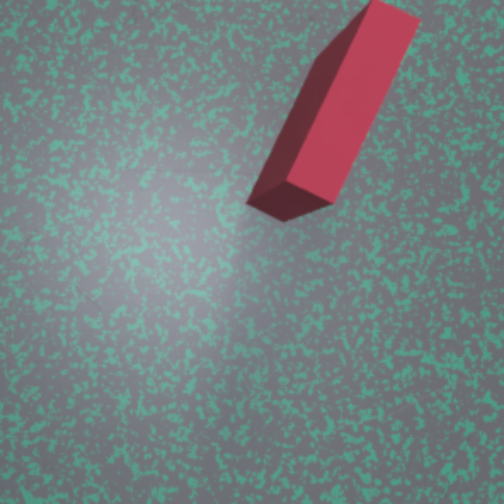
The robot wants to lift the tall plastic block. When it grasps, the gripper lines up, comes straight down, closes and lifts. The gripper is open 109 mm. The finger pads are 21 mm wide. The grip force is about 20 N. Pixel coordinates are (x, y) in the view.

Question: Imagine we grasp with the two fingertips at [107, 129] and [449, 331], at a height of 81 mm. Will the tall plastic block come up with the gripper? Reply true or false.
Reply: false
